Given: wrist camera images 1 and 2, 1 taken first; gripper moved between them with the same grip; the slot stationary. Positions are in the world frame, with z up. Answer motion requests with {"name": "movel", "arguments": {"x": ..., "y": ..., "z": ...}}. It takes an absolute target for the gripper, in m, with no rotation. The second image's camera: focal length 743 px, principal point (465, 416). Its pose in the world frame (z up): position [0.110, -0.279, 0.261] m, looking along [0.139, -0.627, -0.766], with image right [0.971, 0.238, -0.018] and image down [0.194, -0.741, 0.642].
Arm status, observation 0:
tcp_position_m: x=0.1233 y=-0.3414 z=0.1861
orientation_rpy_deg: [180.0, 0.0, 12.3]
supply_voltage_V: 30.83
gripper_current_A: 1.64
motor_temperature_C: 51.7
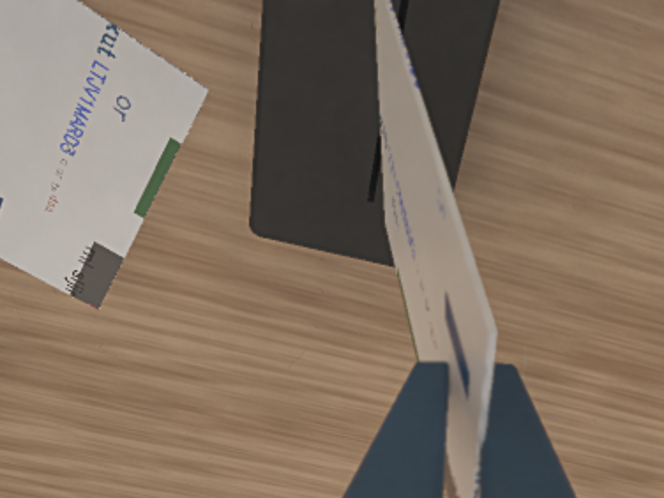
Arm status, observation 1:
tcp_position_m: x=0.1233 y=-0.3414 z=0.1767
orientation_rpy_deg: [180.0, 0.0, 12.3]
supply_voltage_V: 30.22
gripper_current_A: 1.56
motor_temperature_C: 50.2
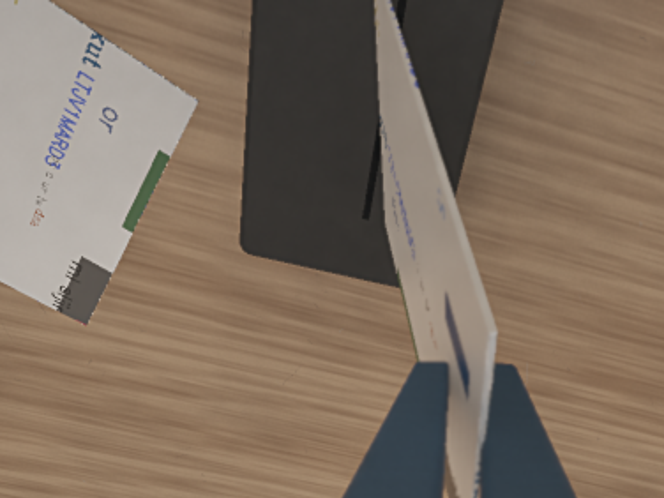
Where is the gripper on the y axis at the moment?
-0.3414

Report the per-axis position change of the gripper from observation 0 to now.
x=0.0000 y=0.0000 z=-0.0094
